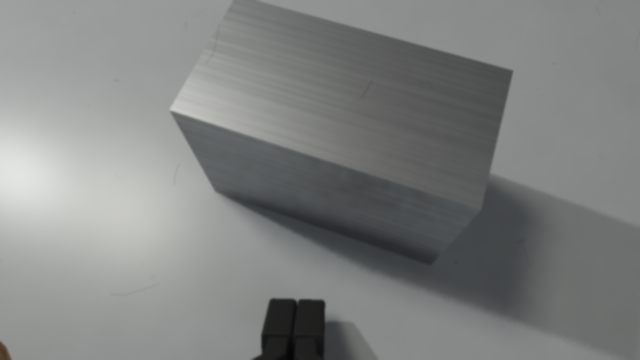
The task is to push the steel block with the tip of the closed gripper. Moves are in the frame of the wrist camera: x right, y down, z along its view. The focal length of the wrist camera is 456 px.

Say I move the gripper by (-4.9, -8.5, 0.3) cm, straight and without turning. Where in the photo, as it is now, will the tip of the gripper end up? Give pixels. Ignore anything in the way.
(165, 84)

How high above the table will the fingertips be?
3.8 cm

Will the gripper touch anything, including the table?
Yes
